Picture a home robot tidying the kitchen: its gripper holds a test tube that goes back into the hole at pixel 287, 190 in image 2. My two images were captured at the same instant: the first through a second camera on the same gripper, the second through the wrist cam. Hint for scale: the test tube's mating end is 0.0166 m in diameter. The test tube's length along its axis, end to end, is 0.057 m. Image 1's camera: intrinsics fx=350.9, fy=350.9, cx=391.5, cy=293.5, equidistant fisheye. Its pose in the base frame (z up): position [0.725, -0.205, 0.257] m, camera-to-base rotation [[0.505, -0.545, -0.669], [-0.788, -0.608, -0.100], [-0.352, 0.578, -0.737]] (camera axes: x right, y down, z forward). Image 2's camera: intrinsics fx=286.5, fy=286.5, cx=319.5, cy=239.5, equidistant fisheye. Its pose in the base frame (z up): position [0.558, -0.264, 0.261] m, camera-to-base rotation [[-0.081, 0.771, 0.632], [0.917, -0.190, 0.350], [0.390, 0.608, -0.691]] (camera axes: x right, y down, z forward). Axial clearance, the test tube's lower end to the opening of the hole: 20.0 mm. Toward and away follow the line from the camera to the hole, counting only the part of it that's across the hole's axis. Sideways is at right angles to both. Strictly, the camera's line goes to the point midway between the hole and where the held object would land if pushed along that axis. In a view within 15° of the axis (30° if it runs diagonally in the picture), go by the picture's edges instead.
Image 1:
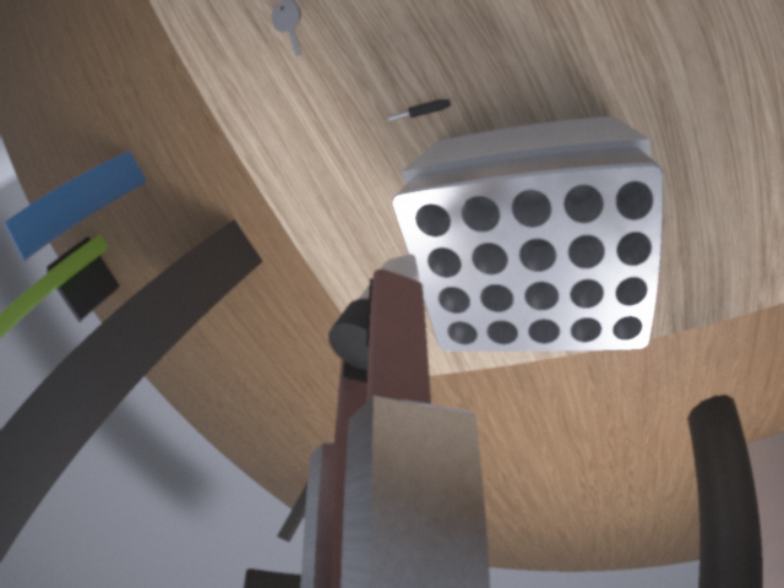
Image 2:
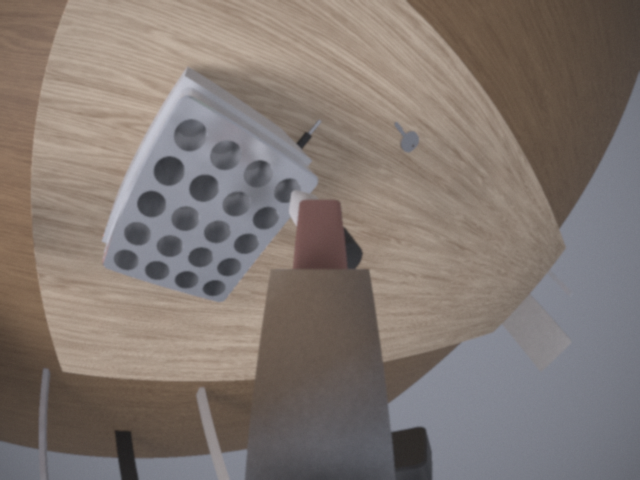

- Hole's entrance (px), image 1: (432, 220)
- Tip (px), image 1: (411, 257)
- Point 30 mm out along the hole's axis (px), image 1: (412, 251)
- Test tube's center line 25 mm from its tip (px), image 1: (391, 290)
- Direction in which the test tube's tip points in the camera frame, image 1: [0.35, -0.58, 0.74]
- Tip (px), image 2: (295, 193)
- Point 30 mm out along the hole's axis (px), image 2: (304, 217)
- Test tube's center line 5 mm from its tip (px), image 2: (298, 197)
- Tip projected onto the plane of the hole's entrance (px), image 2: (284, 177)
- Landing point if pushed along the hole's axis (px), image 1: (424, 236)
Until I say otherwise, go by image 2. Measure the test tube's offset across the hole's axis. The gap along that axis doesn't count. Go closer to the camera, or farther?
Farther.
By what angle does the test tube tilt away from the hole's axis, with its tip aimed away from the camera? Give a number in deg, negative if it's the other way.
0.0
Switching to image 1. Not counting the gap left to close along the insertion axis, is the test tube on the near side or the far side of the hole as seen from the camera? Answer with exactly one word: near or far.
far
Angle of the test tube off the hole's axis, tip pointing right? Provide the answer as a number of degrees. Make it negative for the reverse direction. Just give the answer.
0.0
